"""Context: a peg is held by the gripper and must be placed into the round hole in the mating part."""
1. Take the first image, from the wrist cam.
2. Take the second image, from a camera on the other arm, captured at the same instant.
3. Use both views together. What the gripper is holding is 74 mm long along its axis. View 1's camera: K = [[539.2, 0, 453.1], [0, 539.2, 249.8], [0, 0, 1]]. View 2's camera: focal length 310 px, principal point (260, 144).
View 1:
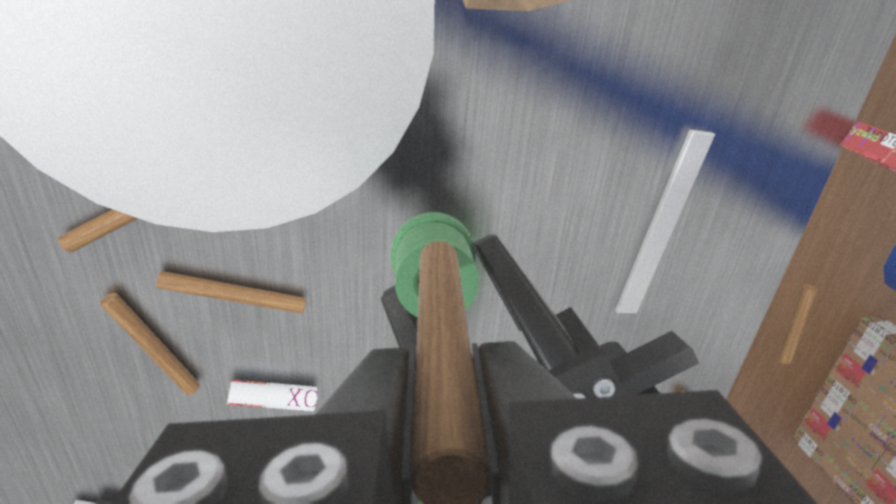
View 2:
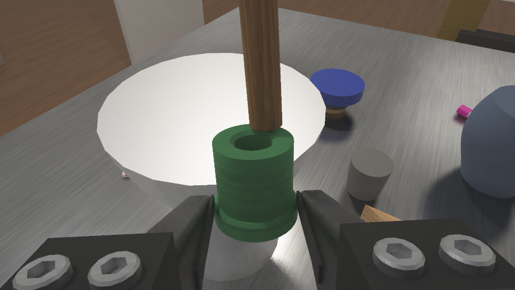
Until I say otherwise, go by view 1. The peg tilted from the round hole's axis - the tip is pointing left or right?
Right
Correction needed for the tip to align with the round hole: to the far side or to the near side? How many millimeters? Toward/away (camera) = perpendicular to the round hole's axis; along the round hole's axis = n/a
7.0 mm to the far side
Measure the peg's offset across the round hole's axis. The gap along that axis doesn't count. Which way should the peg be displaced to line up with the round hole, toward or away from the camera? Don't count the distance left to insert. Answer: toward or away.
away
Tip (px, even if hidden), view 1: (438, 257)
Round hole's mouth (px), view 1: (437, 283)
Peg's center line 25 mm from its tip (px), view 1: (441, 301)
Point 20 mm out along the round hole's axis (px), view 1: (442, 319)
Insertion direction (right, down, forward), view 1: [-0.09, -0.33, 0.94]
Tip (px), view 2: (266, 125)
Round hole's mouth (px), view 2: (253, 139)
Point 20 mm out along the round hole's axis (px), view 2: (249, 59)
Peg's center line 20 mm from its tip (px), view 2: (261, 49)
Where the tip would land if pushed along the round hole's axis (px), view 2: (266, 129)
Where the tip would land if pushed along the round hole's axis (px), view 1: (438, 256)
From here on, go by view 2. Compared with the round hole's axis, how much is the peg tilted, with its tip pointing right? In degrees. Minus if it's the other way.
2
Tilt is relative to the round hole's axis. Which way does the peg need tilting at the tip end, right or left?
Left
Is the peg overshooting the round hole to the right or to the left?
right
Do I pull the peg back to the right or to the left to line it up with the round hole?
left
